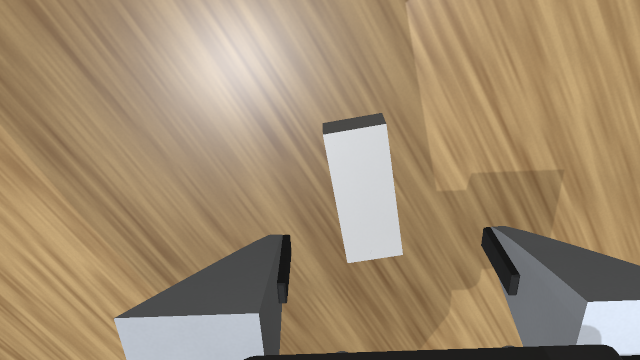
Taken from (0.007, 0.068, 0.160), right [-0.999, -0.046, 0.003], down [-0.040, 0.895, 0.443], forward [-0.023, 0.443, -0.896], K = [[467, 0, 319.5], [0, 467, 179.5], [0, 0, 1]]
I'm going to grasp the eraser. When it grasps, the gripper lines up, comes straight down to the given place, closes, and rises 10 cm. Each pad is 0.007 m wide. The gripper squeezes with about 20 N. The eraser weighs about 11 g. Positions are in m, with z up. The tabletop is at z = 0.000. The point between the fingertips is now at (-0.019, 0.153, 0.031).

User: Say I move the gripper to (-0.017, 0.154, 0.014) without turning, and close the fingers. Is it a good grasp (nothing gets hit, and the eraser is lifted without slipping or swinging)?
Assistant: No.

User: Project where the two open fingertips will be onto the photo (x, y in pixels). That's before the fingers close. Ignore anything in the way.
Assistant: (288, 221) and (461, 214)

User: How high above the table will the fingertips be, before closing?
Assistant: 0.014 m

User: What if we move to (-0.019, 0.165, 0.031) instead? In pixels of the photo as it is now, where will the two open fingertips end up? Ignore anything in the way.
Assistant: (290, 273) and (474, 266)

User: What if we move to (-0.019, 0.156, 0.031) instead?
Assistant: (290, 250) and (480, 243)
